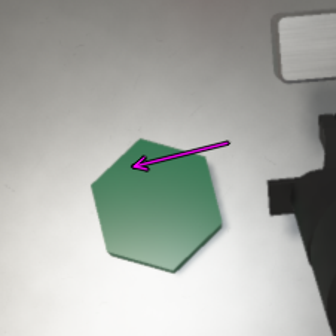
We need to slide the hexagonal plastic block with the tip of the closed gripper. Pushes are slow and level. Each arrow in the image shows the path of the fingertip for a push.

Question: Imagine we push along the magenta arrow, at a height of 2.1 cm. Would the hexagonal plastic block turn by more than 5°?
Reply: Yes
